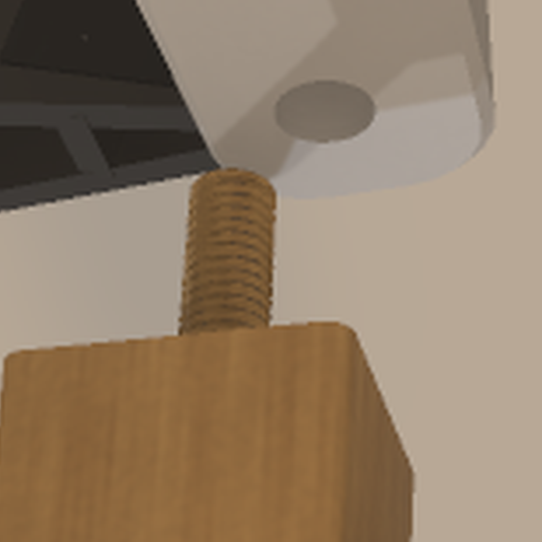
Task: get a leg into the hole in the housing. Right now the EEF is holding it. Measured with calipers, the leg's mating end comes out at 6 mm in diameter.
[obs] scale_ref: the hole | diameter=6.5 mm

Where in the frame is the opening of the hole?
(324, 112)
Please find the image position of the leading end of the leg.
(233, 192)
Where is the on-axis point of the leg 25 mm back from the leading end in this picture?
(211, 535)
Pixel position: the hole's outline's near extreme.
(326, 80)
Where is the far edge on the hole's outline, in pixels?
(323, 142)
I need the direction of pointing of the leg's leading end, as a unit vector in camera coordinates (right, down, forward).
[0.06, -0.90, 0.44]
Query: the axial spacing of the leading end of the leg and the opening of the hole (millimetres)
1 mm
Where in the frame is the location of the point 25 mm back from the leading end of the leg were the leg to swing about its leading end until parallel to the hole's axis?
(227, 537)
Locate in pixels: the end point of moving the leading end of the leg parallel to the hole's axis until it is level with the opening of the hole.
(233, 174)
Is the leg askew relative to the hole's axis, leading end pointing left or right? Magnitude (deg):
Right, 2°
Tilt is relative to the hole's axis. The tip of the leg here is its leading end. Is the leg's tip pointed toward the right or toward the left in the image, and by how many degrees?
Toward the right, 2°
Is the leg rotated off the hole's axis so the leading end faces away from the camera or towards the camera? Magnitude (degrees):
Away, 1°
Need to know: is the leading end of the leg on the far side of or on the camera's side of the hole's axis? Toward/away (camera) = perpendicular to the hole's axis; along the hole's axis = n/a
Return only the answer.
Far side
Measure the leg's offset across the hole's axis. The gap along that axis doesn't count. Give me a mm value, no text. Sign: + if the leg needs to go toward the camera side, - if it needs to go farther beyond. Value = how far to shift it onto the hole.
7
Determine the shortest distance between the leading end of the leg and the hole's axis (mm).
9 mm
